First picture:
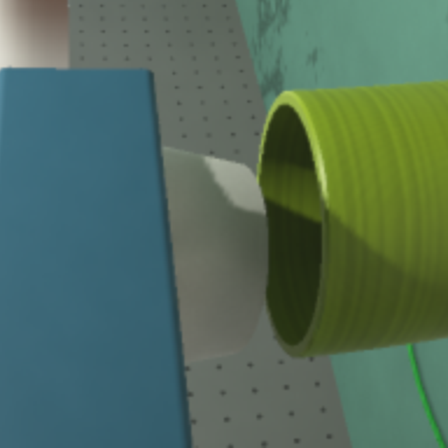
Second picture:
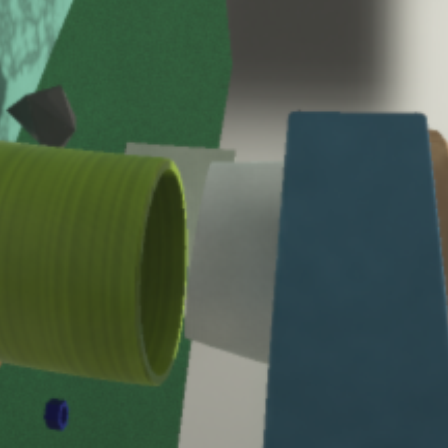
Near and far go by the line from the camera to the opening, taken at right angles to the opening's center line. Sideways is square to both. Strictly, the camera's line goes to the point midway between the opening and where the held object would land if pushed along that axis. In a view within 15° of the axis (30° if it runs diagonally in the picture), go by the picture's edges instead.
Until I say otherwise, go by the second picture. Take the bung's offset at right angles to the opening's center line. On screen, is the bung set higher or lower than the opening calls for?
higher
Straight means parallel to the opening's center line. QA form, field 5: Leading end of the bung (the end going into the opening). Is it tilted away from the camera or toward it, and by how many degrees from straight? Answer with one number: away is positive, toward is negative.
-6.0°
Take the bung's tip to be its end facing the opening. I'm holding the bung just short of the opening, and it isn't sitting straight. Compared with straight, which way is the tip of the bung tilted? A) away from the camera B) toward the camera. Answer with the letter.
B
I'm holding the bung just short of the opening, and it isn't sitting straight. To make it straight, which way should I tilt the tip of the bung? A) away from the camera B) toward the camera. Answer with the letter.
A
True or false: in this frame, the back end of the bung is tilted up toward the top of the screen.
False
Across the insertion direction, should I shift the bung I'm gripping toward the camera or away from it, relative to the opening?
I should shift it away from the camera.
